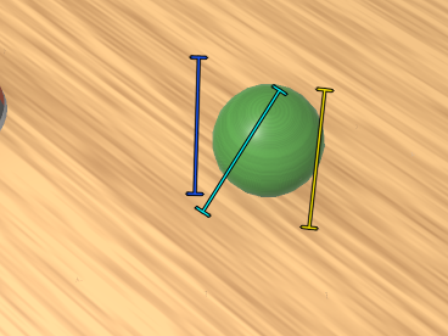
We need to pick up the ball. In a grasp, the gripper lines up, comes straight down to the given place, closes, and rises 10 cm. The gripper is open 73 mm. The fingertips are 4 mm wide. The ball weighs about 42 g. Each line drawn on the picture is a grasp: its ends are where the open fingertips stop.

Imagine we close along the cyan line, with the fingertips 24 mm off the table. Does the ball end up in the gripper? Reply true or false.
true
